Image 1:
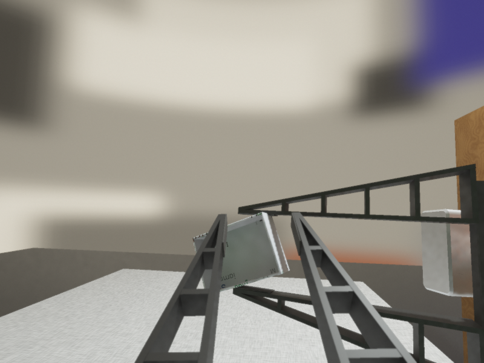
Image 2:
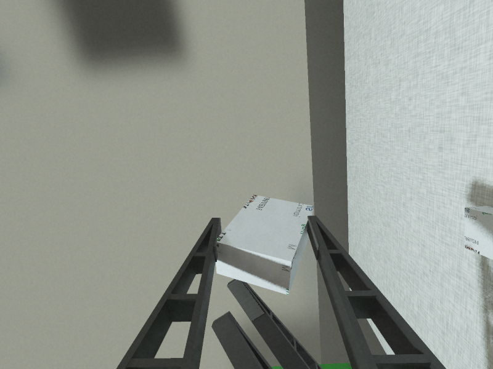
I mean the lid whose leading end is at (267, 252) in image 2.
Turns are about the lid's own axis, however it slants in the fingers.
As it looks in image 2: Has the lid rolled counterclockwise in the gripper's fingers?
No
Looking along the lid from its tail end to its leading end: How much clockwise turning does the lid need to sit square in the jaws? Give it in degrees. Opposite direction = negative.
-22
